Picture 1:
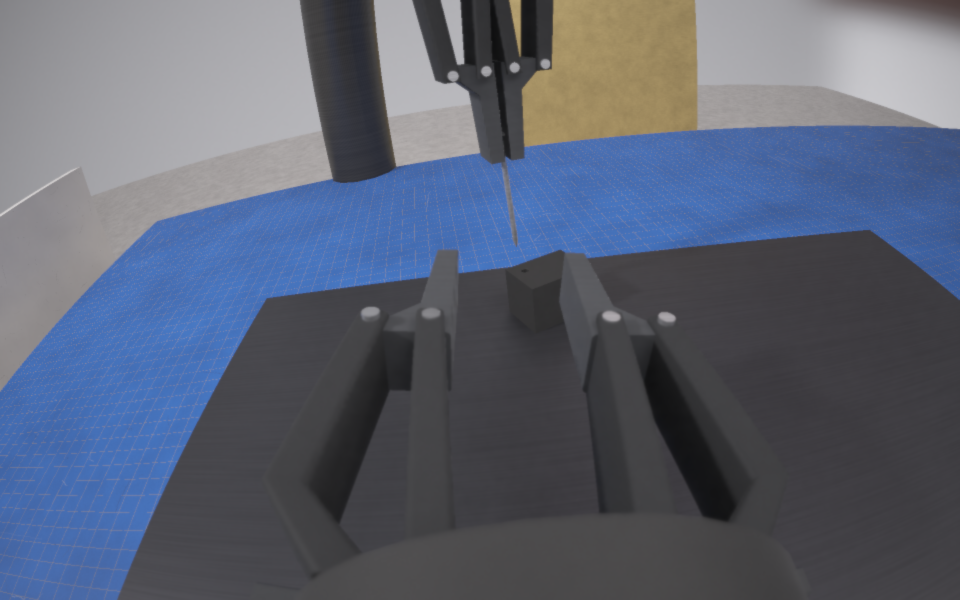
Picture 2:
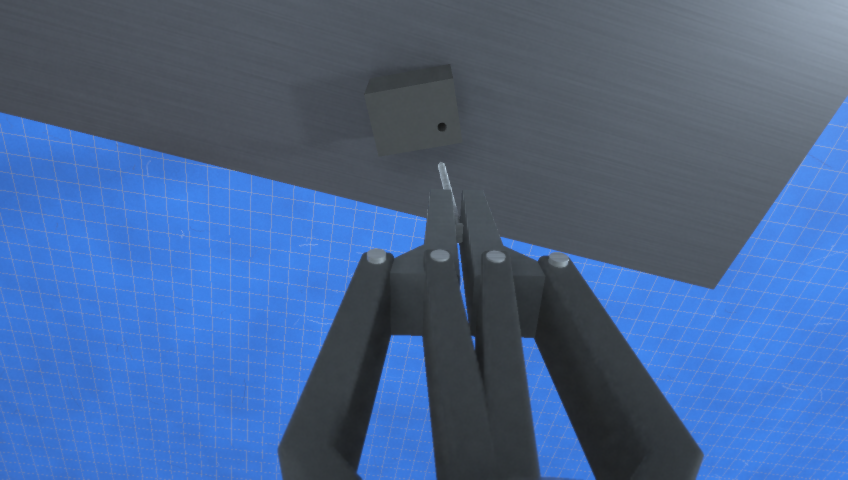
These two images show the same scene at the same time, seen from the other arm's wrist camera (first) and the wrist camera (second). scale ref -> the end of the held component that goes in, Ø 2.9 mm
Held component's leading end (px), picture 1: [516, 246]
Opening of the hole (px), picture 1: [525, 270]
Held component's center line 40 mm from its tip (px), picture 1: [506, 177]
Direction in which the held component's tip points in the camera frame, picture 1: [0.16, 0.81, 0.56]
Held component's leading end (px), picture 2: [440, 162]
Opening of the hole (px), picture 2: [441, 127]
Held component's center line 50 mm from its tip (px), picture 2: [453, 214]
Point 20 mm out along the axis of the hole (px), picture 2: [443, 144]
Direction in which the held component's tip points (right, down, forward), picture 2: [-0.06, -0.47, 0.88]
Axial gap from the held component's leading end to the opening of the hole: 9 mm
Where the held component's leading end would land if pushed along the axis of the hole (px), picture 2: [440, 154]
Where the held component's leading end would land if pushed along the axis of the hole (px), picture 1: [517, 260]

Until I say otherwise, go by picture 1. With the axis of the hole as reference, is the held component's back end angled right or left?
Left

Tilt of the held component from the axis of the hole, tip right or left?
Right

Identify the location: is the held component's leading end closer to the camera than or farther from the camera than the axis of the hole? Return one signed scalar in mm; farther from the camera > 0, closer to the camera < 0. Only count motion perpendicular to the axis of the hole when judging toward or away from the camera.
11

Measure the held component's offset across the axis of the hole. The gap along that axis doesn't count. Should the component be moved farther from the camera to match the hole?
No

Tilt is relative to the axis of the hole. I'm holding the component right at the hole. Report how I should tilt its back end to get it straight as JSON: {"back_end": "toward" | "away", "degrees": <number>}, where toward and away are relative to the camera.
{"back_end": "away", "degrees": 3}

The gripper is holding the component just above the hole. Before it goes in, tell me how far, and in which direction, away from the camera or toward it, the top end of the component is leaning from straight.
3 degrees, toward the camera
